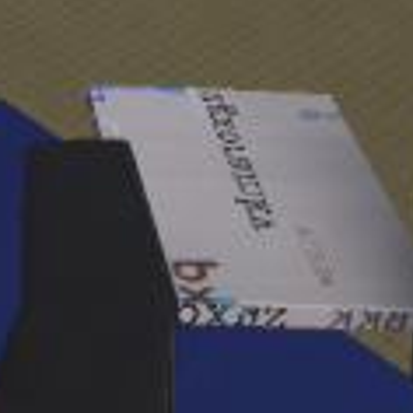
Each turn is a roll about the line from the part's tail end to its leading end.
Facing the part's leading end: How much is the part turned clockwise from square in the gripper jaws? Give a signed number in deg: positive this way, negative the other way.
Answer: -5.1
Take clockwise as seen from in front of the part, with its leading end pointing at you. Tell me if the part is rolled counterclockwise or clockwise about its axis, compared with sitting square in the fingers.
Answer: Counterclockwise
